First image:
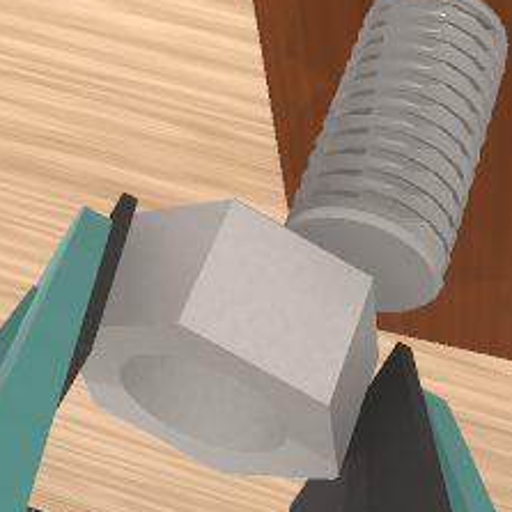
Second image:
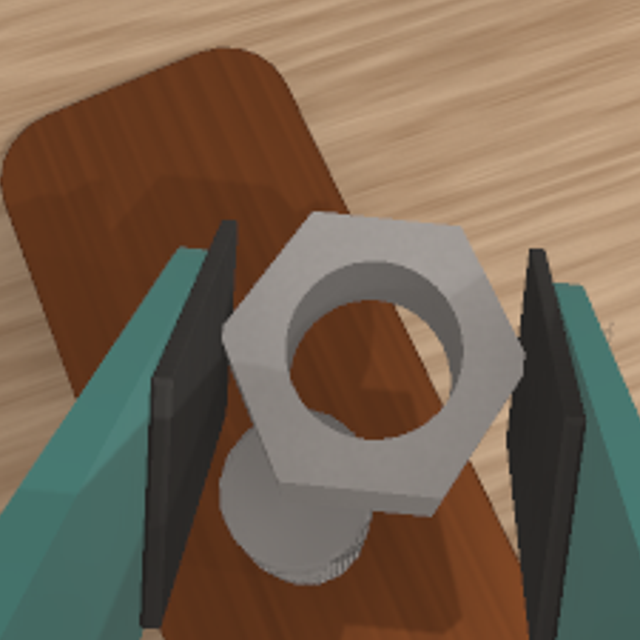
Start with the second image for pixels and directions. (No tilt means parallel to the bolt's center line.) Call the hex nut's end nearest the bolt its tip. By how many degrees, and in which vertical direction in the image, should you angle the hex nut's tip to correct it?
2° up
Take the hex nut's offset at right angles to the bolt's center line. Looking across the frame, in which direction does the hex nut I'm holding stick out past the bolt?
To the right.
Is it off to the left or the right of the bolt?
right
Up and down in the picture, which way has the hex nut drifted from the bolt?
Up
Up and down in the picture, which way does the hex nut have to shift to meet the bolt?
Down
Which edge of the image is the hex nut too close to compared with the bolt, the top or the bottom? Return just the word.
top
